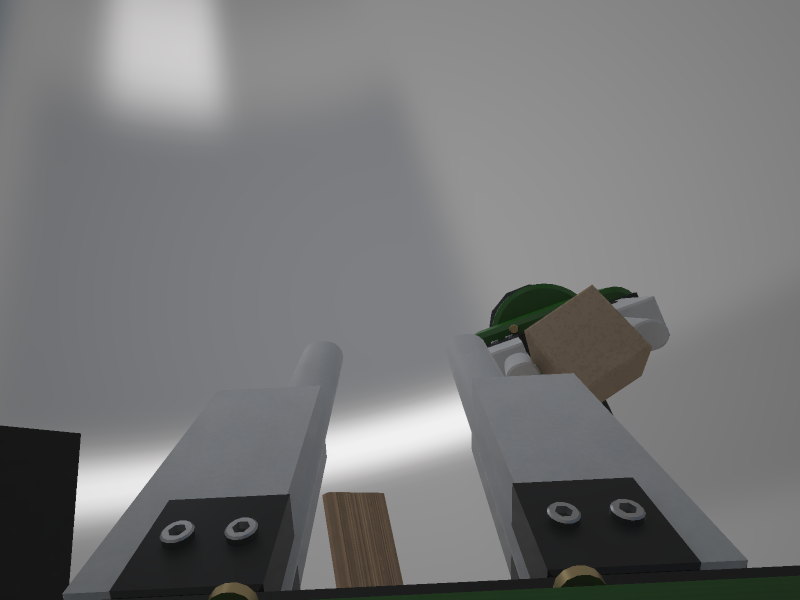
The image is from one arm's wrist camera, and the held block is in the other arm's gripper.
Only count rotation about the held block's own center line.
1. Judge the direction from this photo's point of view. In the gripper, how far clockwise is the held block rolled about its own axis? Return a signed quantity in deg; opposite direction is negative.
-16
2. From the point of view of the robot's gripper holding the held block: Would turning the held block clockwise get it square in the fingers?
no
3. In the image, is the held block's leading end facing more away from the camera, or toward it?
toward
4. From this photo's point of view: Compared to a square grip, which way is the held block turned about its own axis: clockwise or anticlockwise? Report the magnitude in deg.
anticlockwise, 16°
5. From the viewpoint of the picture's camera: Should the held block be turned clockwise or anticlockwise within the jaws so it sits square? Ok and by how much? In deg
clockwise, 16°
